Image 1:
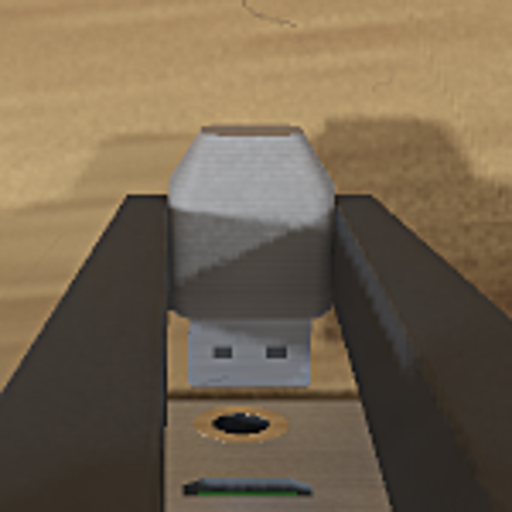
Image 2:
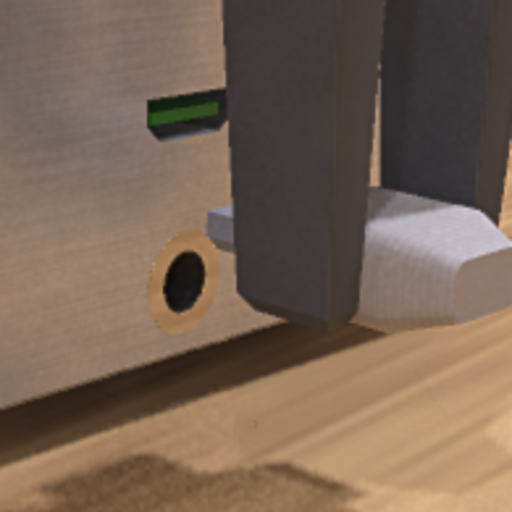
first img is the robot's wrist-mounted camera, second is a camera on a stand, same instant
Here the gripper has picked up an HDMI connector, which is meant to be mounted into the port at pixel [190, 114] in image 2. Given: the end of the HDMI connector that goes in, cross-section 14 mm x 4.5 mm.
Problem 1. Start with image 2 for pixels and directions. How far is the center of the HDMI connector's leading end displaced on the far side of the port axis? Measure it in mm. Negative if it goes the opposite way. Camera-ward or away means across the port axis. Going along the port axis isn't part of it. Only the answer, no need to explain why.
+2.4
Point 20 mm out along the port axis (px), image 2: (337, 146)
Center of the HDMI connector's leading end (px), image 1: (248, 380)
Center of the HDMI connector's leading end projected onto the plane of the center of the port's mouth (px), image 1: (247, 452)
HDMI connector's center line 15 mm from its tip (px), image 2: (362, 251)
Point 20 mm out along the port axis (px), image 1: (249, 317)
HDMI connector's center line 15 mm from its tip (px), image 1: (250, 256)
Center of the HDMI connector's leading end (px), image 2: (247, 221)
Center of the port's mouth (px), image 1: (247, 487)
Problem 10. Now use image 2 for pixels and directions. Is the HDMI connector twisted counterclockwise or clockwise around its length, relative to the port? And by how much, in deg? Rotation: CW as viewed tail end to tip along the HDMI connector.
0°
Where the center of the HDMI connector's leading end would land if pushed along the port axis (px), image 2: (184, 204)
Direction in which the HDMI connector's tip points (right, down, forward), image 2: [-0.69, -0.09, 0.71]
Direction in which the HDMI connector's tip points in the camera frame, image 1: [0.00, 0.97, 0.26]
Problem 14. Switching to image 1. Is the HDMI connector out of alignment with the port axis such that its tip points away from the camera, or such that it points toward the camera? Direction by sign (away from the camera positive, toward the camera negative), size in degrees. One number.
0
